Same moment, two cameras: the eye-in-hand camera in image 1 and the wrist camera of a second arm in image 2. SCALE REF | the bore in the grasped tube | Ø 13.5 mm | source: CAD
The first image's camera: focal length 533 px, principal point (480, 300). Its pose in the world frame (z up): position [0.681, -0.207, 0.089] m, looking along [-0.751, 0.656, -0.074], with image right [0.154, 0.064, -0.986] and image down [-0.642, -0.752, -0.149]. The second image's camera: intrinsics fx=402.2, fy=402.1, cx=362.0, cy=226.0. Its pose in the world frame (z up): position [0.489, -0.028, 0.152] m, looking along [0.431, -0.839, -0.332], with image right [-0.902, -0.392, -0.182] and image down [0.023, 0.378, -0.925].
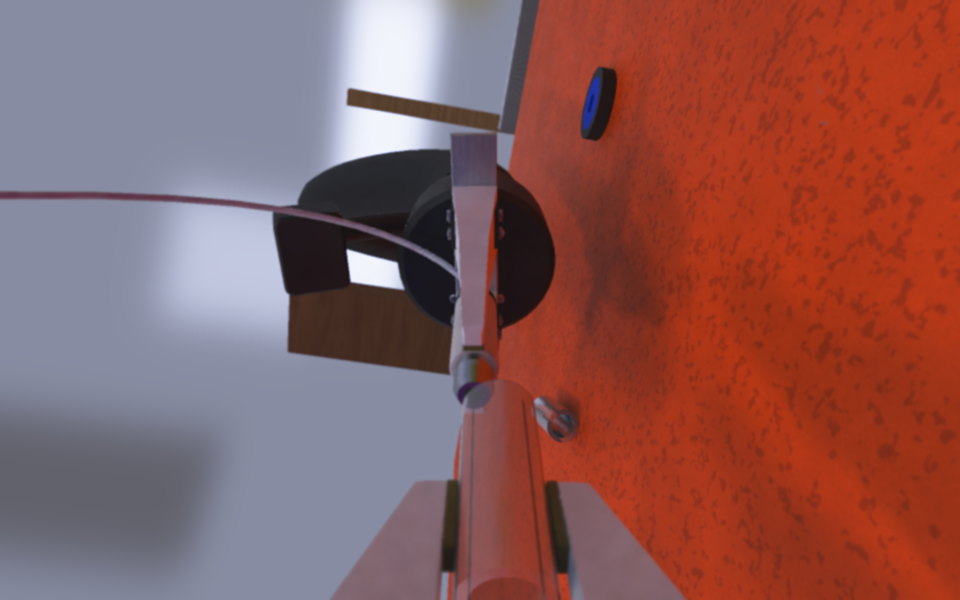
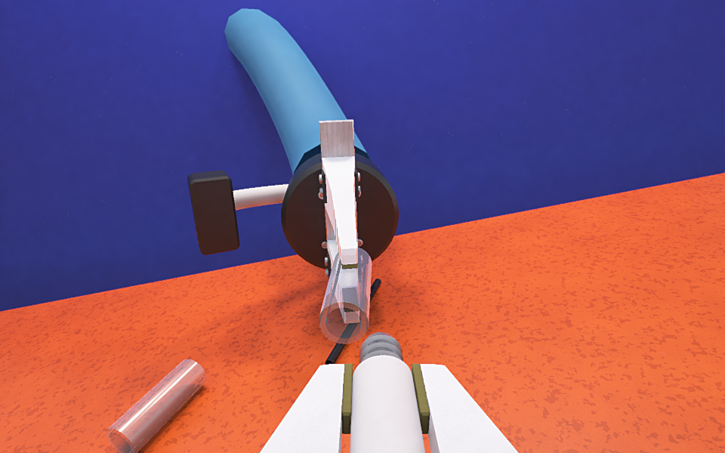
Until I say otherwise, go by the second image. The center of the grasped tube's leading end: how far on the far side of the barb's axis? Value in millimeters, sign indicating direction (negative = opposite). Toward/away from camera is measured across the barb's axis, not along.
7.1
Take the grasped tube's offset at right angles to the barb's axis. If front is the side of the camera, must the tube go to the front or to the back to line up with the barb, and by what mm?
To the front, 7.1 mm.
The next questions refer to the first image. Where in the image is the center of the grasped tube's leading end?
(498, 408)
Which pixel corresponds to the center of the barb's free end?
(473, 395)
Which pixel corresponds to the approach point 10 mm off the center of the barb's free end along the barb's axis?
(473, 416)
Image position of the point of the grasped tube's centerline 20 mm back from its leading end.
(501, 466)
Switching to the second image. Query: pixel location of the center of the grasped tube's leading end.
(343, 323)
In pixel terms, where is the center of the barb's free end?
(380, 346)
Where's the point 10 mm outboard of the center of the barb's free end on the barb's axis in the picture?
(379, 327)
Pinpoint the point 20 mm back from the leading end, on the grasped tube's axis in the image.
(347, 296)
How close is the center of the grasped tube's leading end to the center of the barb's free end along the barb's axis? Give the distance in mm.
23.0 mm
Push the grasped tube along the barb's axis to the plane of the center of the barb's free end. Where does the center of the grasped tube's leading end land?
(340, 364)
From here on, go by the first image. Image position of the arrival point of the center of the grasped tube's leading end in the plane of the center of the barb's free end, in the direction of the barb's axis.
(496, 360)
